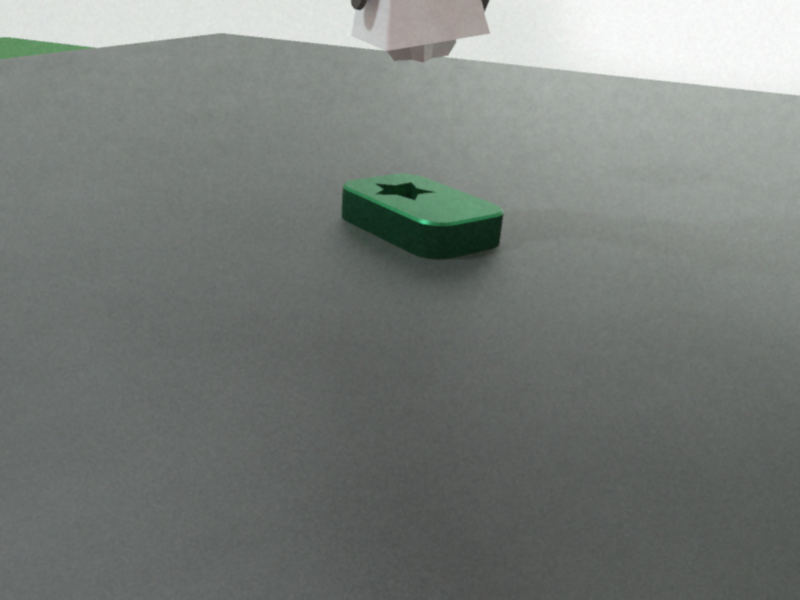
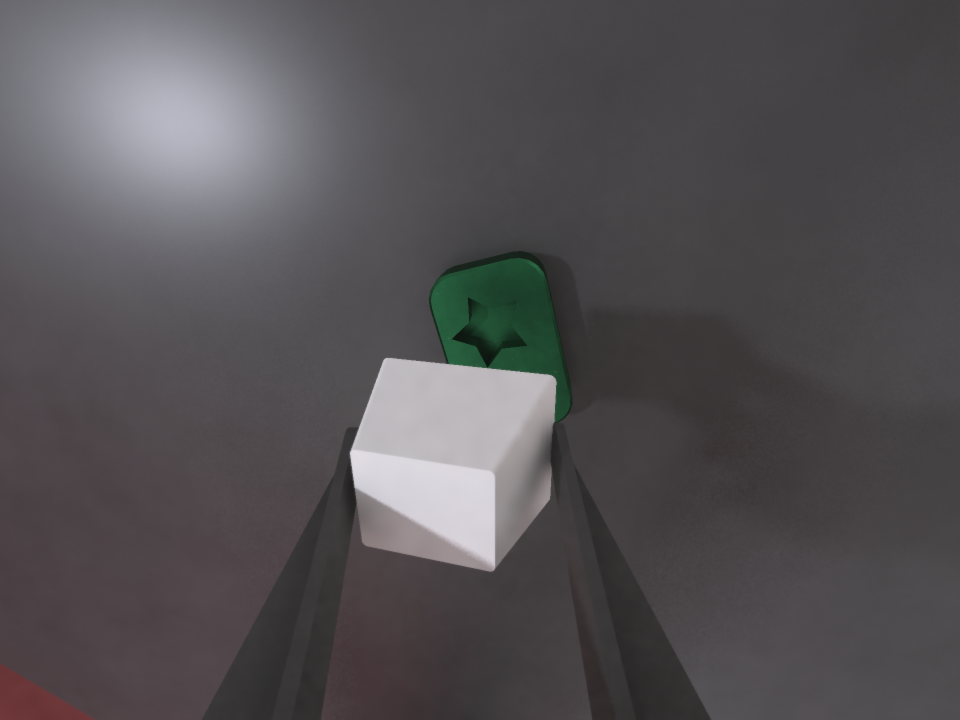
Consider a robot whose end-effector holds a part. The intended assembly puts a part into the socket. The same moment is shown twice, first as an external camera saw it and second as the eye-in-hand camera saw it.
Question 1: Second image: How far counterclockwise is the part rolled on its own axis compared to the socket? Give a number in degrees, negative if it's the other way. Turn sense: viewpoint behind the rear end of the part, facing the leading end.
-14.6
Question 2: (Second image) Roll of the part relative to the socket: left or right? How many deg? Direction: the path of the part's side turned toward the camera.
right, 14.6 degrees
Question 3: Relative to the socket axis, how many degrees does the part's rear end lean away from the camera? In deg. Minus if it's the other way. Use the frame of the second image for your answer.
4.2
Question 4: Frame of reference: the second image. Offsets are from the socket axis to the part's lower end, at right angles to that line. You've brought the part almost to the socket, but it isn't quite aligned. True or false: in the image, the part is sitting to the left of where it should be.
False
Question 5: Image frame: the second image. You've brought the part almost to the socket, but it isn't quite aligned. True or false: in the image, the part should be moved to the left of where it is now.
True
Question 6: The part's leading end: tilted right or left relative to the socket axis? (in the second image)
right
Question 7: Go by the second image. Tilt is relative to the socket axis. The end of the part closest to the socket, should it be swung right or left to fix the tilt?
It should be swung left.
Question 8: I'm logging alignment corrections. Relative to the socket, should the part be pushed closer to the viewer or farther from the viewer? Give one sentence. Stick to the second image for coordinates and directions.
It should be pushed closer to the viewer.
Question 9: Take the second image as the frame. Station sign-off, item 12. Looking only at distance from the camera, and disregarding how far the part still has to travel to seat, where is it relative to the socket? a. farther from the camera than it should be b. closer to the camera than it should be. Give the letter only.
a
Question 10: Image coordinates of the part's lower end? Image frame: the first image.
[420, 56]
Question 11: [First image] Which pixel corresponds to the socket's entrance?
[402, 190]
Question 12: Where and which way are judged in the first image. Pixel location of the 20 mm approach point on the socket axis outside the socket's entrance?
[405, 149]
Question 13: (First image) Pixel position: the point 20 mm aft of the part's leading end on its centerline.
[417, 9]
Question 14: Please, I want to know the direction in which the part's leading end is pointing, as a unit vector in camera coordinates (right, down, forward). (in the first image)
[0.07, 0.87, 0.49]
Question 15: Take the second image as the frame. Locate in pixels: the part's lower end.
[476, 415]
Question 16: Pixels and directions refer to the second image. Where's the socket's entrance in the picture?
[489, 330]
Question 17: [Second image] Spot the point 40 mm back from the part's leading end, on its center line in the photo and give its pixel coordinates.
[431, 497]
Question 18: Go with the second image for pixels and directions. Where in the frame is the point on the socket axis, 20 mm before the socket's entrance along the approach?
[485, 347]
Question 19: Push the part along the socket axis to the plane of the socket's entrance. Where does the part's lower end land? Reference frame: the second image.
[492, 344]
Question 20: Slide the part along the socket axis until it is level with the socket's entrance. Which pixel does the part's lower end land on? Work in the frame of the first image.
[409, 193]
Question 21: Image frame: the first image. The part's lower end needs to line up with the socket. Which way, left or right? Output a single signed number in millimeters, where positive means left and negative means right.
3.6
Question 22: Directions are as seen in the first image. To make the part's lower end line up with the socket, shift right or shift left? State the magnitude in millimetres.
left, 3.6 mm
